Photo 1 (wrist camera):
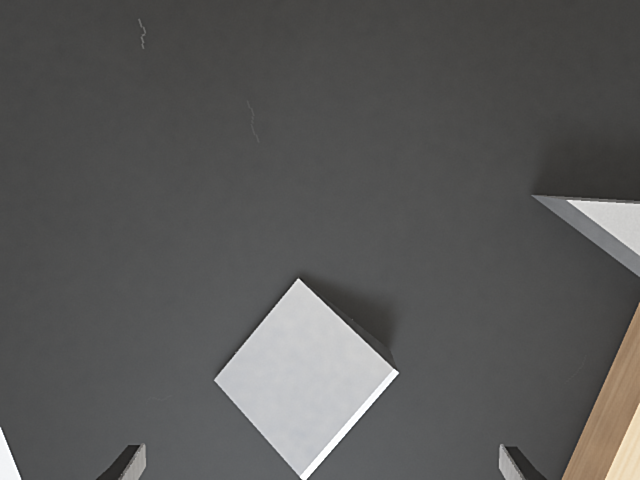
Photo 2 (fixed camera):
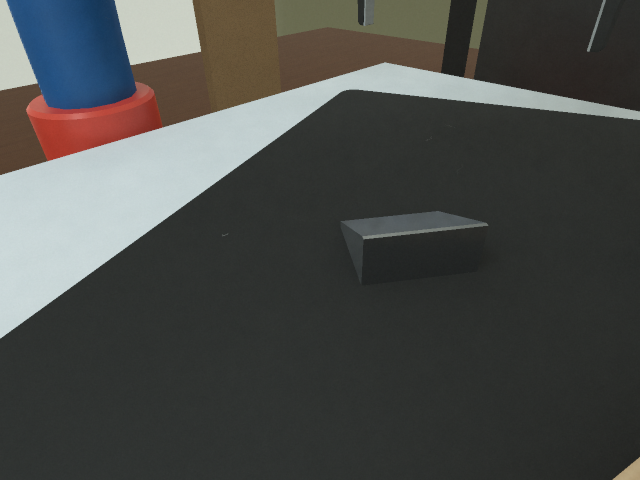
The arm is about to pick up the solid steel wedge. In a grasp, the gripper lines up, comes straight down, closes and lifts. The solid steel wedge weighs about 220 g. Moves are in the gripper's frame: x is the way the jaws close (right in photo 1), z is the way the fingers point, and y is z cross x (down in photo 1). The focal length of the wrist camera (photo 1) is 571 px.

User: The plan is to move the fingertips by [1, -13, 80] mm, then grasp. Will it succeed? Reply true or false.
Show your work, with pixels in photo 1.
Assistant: Open fingertips: [215, 307] and [433, 307]
Their height above the table: 6 mm
Way in: clear.
The fingers overlap it by 6 mm from their tips.
They meet a corner or a slope.
That's too steep for friction to hold.
Answer: false

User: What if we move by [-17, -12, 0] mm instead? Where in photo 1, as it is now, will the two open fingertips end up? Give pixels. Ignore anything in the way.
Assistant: [66, 403] and [424, 404]

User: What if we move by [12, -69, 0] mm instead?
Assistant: [193, 132] and [574, 132]

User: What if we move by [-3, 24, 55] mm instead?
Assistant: [192, 438] and [433, 439]

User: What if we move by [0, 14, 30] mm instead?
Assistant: [181, 445] and [463, 446]

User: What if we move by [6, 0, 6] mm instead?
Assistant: [181, 441] and [519, 443]

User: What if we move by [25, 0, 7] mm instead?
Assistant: [265, 439] and [600, 440]
